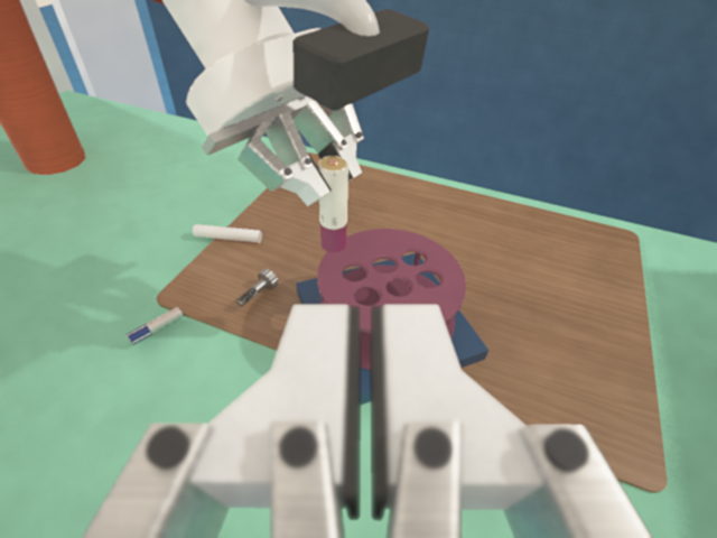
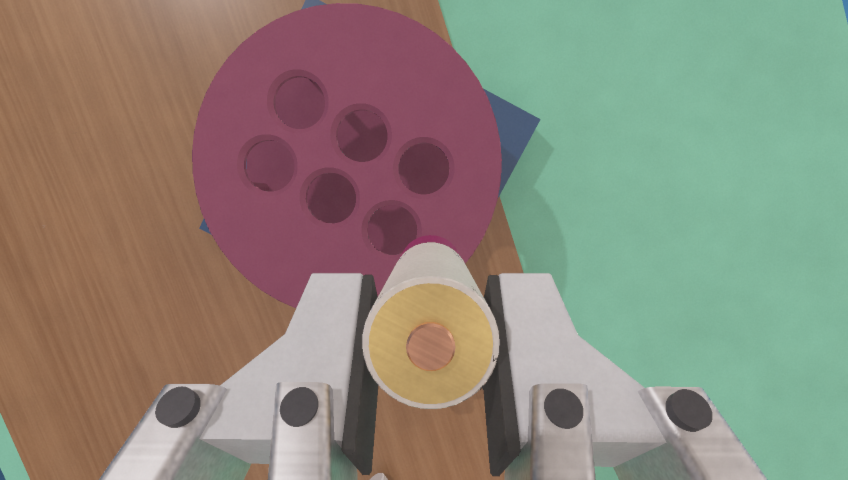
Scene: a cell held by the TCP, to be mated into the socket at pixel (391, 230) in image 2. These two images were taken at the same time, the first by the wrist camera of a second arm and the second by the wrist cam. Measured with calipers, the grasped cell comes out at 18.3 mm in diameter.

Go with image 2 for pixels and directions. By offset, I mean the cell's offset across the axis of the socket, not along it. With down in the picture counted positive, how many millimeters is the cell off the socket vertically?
8.1 mm
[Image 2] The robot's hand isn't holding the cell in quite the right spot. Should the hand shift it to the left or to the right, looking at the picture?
It should shift it to the left.
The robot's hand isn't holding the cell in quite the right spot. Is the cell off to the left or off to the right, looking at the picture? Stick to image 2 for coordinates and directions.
It's off to the right.
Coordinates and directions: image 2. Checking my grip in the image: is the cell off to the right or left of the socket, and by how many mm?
Right, 14.5 mm
